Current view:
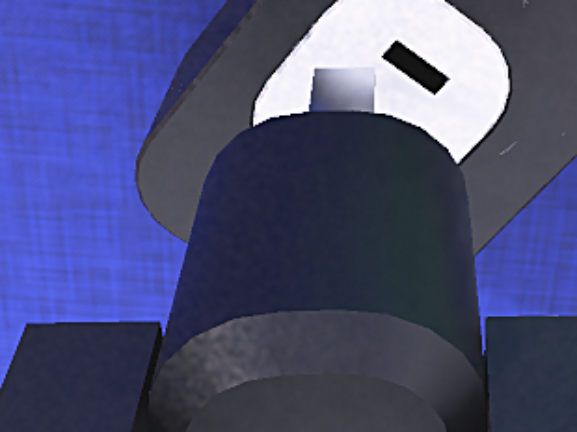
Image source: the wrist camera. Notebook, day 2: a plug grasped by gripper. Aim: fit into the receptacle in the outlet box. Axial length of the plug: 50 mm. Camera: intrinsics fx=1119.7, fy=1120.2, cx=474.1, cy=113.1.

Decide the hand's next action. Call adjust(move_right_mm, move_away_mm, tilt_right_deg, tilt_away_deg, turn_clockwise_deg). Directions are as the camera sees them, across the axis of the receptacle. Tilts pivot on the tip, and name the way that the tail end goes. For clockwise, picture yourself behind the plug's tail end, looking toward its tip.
adjust(3.2, 0.0, -2, -1, 39)
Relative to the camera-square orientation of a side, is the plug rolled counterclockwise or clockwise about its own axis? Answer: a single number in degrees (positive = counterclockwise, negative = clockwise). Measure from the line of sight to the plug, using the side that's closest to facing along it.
6.2
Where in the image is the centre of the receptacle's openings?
[380, 107]
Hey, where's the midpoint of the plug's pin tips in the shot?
[348, 124]
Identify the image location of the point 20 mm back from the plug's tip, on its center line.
[340, 237]
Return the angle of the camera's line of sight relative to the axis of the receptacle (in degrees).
28.9
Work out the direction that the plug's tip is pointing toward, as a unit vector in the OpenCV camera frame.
[-0.06, -0.51, 0.86]
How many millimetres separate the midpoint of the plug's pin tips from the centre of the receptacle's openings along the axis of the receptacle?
4.5 mm
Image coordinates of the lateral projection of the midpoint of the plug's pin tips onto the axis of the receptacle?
[378, 127]
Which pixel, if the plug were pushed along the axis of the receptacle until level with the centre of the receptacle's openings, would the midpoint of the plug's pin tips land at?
[351, 104]
